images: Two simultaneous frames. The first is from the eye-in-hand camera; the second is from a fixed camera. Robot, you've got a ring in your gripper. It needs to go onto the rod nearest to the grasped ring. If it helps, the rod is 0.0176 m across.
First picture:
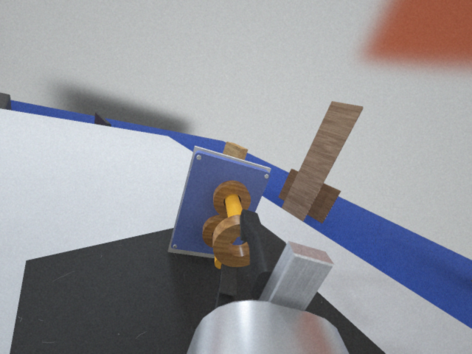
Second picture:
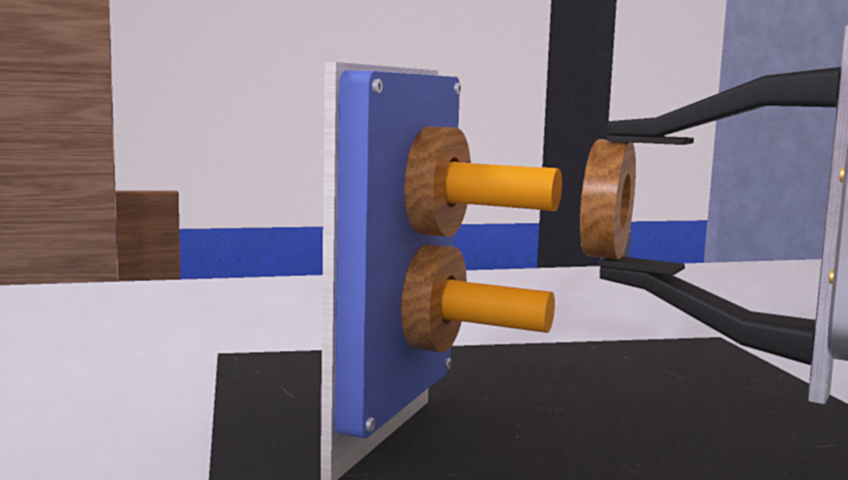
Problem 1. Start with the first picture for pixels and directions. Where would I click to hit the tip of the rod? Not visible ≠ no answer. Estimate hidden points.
(238, 224)

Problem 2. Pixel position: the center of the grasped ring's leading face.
(238, 235)

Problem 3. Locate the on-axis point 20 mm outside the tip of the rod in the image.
(241, 238)

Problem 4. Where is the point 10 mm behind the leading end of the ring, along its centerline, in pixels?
(240, 244)

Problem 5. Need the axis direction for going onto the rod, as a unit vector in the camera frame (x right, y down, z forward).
[-0.15, -0.36, 0.92]

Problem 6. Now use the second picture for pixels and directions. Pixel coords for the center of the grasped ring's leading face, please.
(592, 197)

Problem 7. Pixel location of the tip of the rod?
(556, 189)

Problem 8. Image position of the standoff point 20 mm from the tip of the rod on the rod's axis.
(605, 193)

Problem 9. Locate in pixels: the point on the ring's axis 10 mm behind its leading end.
(618, 200)

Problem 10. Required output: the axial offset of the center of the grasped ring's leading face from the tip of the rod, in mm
15.3

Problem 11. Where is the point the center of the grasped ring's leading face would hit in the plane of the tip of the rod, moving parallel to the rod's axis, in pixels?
(555, 195)

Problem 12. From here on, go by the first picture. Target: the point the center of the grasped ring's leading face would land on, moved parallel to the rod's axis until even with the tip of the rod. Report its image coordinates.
(236, 225)

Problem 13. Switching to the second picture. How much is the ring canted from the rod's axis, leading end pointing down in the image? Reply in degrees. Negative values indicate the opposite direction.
-1

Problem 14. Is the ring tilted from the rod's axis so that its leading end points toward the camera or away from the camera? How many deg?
0 degrees

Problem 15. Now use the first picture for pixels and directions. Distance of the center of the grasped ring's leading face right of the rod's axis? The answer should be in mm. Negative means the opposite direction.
-2.3
